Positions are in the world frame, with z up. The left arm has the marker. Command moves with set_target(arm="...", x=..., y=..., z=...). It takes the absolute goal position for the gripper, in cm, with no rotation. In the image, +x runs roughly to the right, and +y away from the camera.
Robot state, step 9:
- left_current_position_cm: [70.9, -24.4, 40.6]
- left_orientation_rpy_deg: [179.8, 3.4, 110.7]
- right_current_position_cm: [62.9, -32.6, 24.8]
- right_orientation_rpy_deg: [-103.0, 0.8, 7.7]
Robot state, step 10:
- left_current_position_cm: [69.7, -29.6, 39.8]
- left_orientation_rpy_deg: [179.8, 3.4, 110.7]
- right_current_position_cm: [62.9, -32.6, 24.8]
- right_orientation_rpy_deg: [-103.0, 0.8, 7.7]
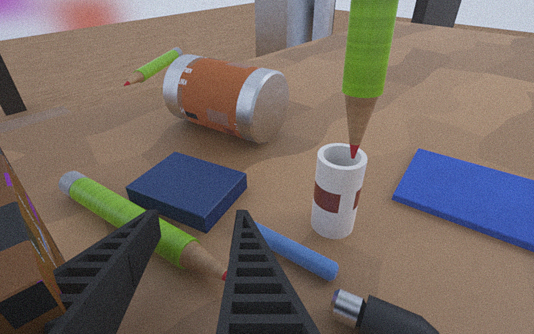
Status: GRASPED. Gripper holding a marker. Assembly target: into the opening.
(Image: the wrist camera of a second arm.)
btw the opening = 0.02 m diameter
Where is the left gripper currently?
[69.7, -29.6, 39.8]

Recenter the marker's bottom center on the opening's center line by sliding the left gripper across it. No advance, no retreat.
set_target(arm="left", x=69.4, y=-28.0, z=39.8)

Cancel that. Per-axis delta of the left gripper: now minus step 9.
[-1.2, -5.2, -0.8]
